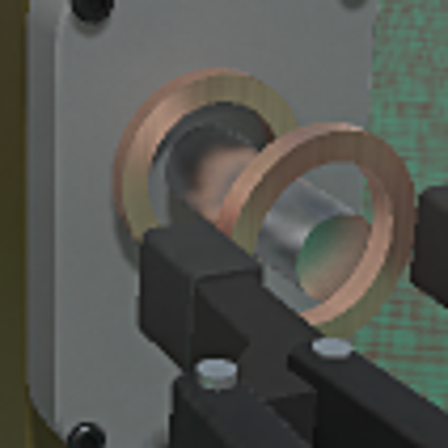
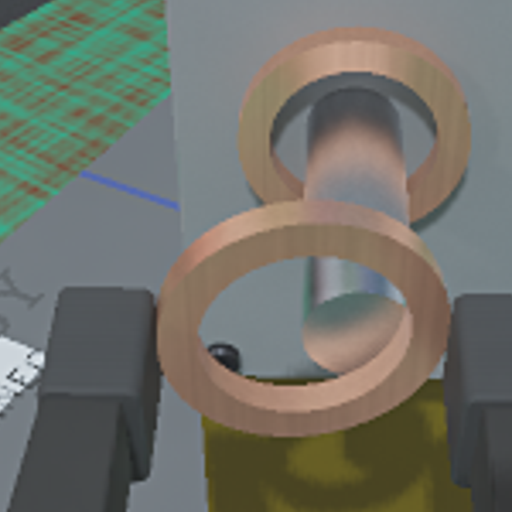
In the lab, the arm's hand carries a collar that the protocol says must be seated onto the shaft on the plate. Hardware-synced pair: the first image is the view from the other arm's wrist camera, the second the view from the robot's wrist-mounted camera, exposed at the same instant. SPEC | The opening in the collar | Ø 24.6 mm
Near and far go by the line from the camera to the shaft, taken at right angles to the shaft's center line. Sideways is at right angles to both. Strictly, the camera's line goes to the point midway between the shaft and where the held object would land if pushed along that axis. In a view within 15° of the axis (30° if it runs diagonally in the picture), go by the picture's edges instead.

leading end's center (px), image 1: (306, 235)
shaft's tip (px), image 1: (338, 258)
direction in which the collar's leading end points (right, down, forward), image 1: [-0.52, -0.37, 0.77]
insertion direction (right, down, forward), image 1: [-0.42, -0.39, 0.82]
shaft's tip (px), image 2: (359, 335)
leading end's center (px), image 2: (301, 313)
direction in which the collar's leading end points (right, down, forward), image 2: [-0.11, -0.70, 0.71]
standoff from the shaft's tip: 2.1 mm
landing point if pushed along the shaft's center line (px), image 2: (301, 301)
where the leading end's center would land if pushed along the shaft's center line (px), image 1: (298, 230)
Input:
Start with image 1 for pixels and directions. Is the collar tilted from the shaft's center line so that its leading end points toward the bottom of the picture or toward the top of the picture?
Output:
down
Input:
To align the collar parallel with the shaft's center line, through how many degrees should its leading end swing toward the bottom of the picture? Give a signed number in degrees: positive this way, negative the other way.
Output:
-4
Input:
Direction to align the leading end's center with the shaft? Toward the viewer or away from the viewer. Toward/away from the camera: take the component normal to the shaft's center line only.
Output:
away
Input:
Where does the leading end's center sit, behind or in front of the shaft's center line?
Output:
in front
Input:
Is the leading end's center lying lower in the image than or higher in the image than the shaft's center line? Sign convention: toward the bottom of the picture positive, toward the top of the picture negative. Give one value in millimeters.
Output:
-0.1
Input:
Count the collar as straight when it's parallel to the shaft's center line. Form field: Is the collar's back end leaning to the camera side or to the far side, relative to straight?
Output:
The back end leans 6° to the far side.
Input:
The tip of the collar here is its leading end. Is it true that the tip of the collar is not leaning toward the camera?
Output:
No
